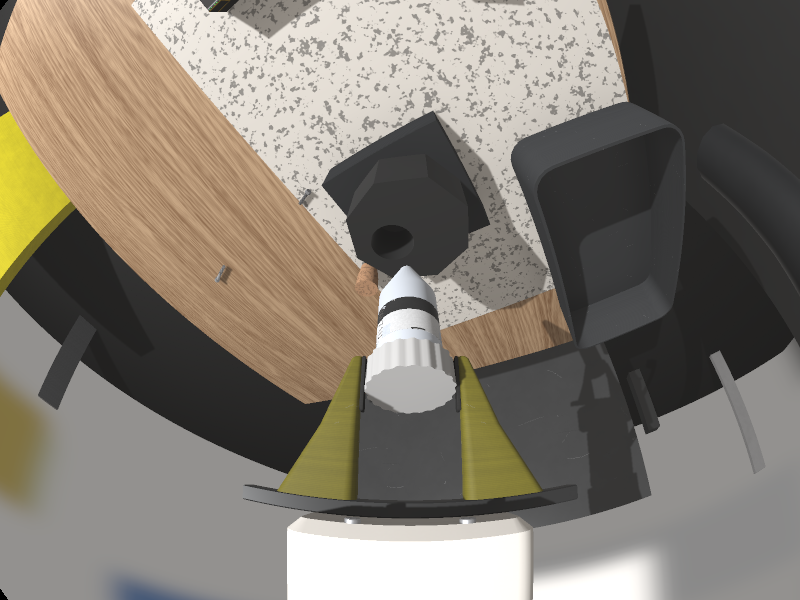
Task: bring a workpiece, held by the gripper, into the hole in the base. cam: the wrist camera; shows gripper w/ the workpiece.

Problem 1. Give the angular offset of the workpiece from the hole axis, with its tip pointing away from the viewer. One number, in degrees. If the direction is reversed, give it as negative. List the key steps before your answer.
If it were straight, the workpiece would be seen about 42° from end-on
It's seen about 36° from end-on
Its back end leans 42 - 36 = 6° toward the viewer, so its tip points away from the viewer
Answer: 6
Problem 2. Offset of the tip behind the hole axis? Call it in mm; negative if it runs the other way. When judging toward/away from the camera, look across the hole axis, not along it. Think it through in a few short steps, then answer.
Tip at (406,270), hole at (392,243)
Gap along the axis ≈ 37.7 mm
Pushed straight in, it lands at (407,232)
Its miss has a component of 11.5 px toward the viewer
Scale that way ≈ 1.24 px/mm
Offset = 11.5 / 1.24 = 9.3 mm
Answer: -9.3
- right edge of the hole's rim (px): (414,243)
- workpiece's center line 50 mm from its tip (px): (408,339)
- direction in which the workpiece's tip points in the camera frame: [-0.03, -0.66, 0.75]
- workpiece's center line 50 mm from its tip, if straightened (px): (405,346)
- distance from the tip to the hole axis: 13.1 mm
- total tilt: 6°
